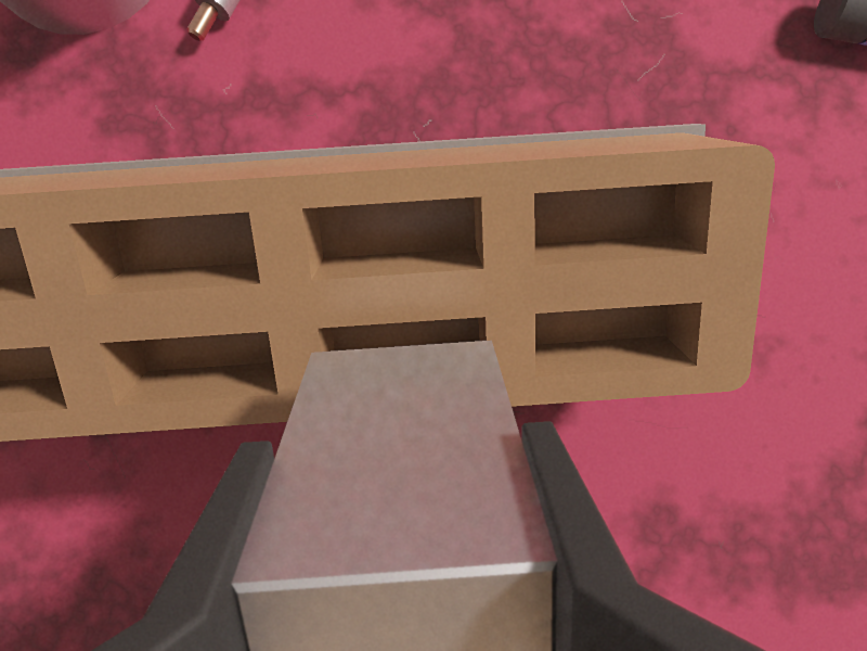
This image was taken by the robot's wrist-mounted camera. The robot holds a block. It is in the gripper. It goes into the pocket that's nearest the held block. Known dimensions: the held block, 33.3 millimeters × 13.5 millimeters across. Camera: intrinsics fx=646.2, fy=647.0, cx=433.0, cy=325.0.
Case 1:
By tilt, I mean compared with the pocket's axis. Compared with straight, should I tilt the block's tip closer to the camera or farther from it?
Farther from the camera.
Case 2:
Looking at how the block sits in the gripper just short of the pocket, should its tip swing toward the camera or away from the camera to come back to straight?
Its tip should swing 2° away from the camera.
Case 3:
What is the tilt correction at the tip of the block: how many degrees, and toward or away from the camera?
2° away from the camera
